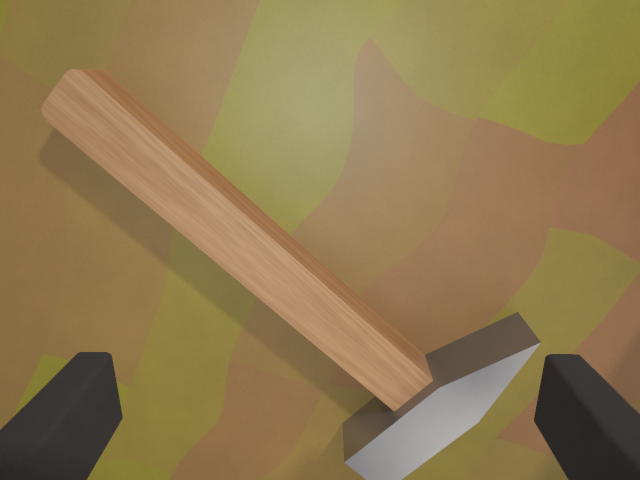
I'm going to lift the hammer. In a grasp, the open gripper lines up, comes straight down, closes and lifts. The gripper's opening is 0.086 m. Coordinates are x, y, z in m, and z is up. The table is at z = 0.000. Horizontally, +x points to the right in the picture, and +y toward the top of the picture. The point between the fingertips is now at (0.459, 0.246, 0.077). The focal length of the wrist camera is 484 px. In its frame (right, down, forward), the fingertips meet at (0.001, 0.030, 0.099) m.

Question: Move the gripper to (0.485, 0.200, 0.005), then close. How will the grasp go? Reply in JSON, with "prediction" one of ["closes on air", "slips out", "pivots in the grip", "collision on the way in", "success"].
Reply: {"prediction": "success"}
